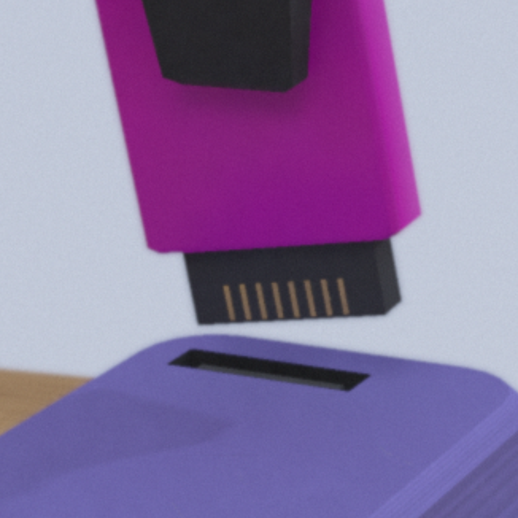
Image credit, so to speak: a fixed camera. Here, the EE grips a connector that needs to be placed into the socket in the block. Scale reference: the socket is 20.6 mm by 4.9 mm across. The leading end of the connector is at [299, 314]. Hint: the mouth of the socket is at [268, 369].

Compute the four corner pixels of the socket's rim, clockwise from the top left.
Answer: [165, 364], [191, 348], [372, 374], [349, 391]
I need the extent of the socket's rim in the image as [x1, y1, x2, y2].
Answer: [165, 348, 372, 391]
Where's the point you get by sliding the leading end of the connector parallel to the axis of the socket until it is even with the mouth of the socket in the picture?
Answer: [303, 380]
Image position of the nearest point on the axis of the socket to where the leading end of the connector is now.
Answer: [263, 304]
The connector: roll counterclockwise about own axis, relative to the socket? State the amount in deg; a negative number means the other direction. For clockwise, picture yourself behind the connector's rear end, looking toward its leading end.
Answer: +6
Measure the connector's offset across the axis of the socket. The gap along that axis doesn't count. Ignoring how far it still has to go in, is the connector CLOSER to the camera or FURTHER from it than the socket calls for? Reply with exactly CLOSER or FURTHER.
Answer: CLOSER
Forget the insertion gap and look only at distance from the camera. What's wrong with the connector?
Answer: Too close to the camera.
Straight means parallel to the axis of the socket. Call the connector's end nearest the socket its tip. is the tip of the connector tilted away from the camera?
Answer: no
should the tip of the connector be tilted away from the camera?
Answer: yes
